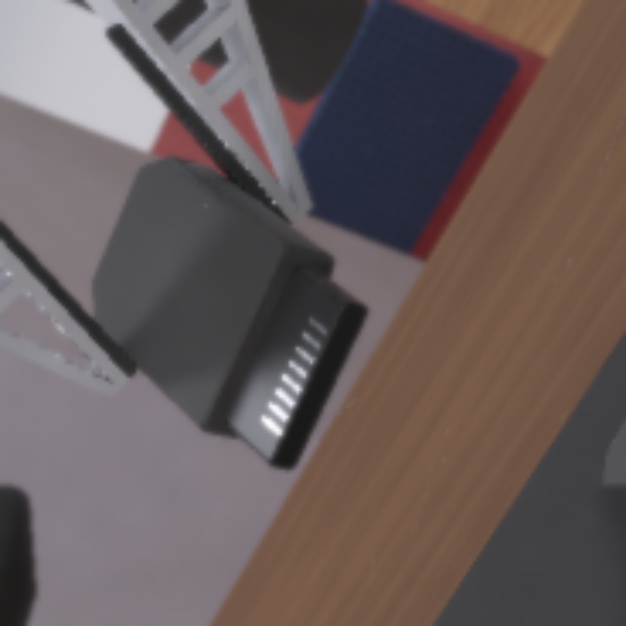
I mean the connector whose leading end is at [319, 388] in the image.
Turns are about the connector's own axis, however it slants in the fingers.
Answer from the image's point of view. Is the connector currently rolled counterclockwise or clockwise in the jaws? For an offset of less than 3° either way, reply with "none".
counterclockwise

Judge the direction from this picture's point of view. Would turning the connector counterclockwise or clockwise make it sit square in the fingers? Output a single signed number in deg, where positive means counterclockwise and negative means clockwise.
-29

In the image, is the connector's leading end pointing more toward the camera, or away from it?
toward

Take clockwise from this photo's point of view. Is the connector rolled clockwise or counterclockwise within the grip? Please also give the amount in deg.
counterclockwise, 29°
